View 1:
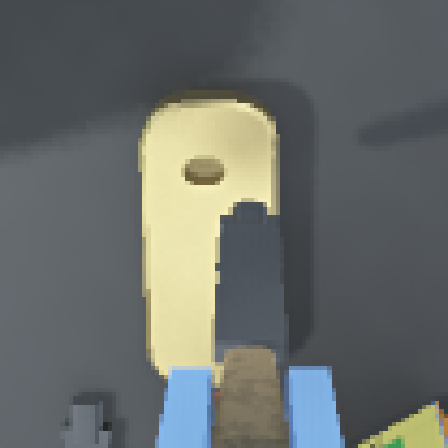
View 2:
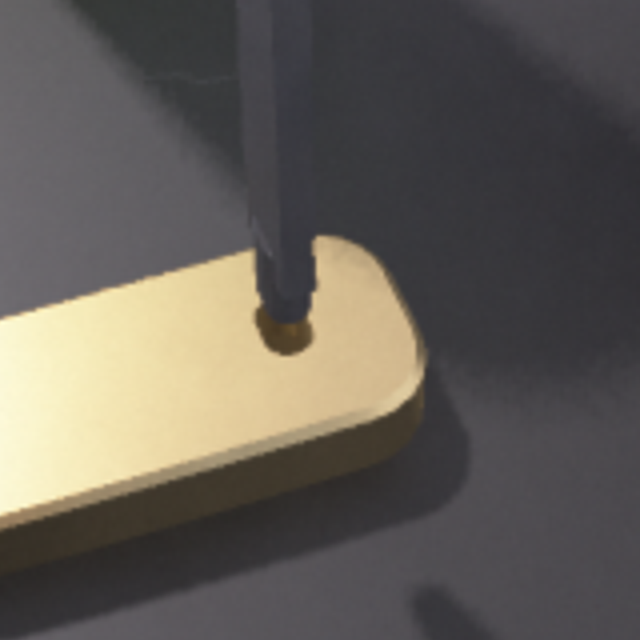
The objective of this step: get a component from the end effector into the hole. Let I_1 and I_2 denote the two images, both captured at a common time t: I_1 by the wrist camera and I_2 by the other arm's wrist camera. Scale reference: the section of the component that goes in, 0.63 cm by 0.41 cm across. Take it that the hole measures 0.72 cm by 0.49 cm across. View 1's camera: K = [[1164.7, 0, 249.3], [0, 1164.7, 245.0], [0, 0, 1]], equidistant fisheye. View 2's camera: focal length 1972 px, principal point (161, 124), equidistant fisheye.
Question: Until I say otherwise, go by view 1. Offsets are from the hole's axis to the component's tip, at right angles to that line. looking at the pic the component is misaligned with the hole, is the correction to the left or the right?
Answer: to the left
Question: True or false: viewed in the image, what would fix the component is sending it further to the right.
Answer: False
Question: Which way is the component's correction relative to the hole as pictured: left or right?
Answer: Left
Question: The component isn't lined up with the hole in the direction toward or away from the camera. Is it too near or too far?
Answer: Too far
